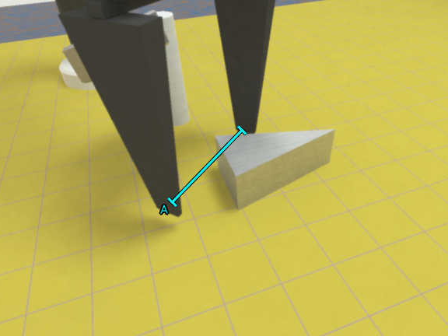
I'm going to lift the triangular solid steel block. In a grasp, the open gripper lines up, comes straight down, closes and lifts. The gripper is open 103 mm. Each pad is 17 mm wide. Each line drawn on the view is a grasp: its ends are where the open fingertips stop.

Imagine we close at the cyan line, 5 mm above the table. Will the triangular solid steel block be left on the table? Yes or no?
Yes
